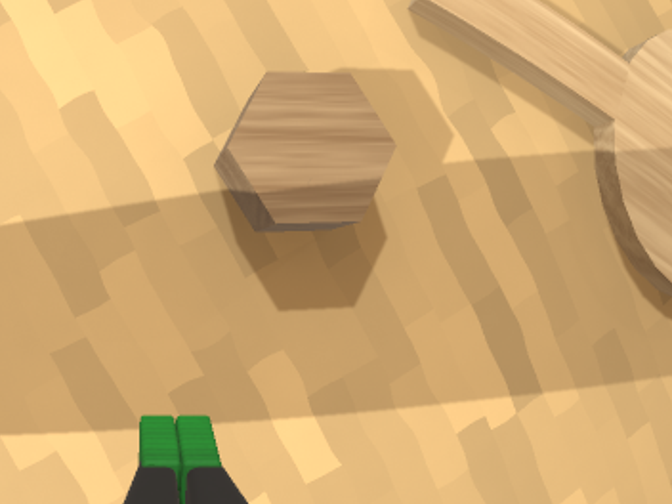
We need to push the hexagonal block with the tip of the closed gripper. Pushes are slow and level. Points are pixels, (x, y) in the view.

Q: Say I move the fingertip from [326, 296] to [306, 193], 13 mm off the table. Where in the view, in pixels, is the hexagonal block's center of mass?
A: [301, 155]

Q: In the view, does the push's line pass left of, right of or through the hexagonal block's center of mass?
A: Through it

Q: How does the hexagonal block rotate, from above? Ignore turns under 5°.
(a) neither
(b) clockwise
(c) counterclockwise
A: a
